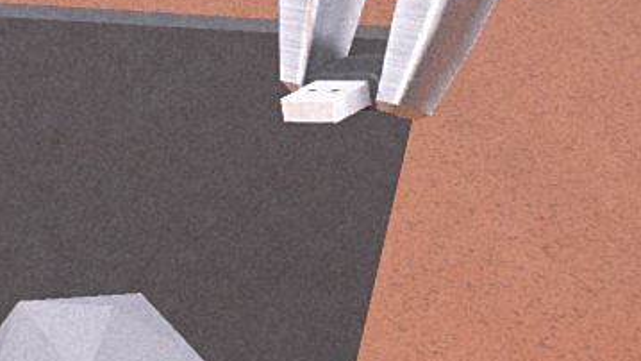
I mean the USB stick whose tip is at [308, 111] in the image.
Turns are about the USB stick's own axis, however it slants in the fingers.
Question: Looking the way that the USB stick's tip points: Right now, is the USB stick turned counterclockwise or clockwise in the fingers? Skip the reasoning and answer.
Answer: clockwise

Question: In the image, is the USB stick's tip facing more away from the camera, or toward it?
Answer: toward
